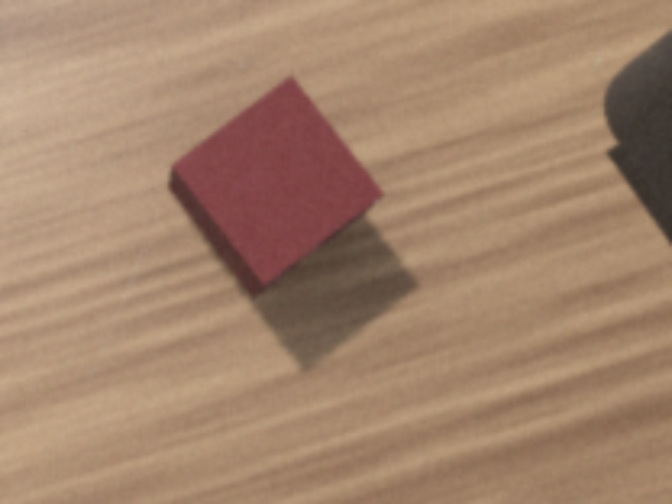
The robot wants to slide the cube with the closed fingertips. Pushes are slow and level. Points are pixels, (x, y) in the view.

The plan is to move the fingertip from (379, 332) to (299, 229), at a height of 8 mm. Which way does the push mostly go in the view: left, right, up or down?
up

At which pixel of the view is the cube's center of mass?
(271, 190)

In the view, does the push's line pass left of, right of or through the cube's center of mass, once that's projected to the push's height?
Through it

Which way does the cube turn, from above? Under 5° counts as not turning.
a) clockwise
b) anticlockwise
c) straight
c
